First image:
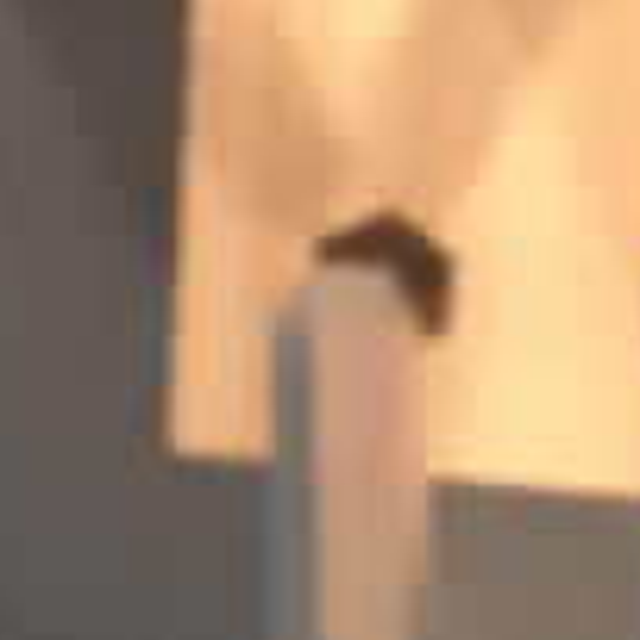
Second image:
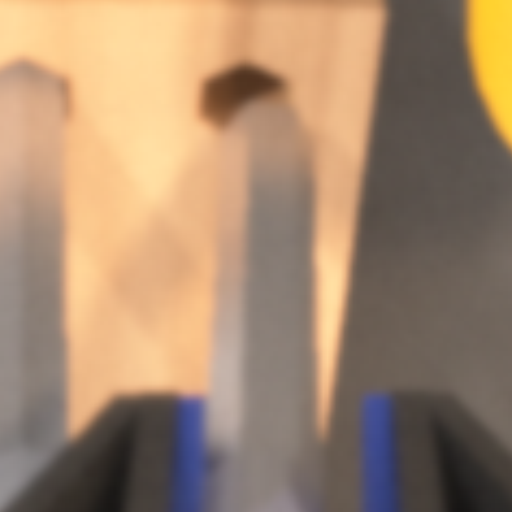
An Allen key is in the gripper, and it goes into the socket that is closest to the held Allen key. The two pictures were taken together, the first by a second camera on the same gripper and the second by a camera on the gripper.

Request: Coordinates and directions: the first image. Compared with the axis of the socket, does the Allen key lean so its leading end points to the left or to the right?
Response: Left

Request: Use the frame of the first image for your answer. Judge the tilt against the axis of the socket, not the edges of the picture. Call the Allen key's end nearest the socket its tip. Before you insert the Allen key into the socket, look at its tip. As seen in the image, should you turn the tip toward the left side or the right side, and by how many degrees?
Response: The right side, 7.1 degrees

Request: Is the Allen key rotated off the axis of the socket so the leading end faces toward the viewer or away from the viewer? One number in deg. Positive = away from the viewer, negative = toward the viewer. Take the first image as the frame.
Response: -13.4

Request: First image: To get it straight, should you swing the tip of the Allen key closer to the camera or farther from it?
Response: farther

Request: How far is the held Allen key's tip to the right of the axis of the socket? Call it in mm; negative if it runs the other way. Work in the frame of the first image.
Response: -1.5
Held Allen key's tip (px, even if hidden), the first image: [344, 315]
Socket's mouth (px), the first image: [381, 289]
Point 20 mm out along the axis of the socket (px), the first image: [354, 440]
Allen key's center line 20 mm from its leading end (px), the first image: [352, 577]
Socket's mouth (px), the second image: [244, 103]
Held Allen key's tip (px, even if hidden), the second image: [268, 137]
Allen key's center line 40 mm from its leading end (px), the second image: [263, 442]
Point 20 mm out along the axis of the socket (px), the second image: [264, 290]
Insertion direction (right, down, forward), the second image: [-0.08, -0.68, 0.73]
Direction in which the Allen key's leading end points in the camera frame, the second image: [0.00, -0.47, 0.88]
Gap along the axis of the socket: 4.0 mm
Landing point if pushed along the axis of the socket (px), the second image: [264, 102]
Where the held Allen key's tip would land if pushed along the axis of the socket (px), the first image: [350, 287]
